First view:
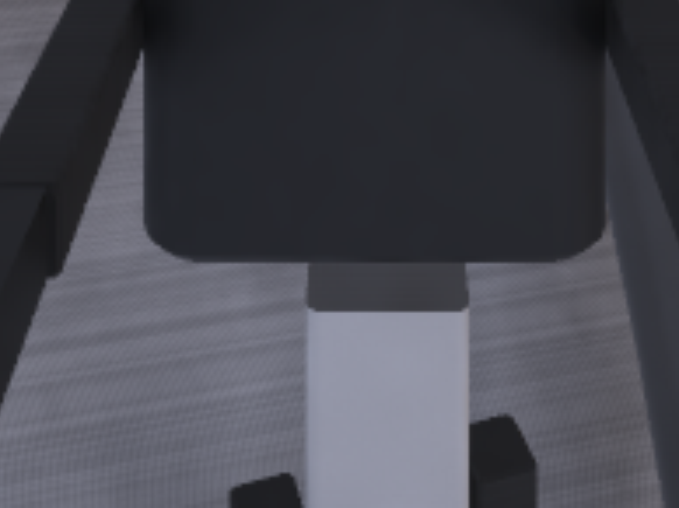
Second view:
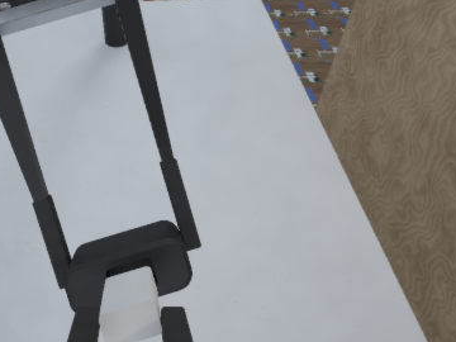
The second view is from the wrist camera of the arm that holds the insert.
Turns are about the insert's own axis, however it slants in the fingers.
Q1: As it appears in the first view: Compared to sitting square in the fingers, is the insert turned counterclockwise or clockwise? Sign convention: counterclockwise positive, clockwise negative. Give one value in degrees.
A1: -17

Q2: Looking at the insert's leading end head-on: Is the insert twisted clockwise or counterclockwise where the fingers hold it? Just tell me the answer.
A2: Clockwise

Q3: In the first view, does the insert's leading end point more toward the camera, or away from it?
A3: Toward

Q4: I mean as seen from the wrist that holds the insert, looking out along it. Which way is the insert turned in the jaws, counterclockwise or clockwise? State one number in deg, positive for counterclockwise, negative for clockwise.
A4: 17

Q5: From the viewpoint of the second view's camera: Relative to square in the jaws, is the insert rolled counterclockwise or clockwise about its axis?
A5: Counterclockwise
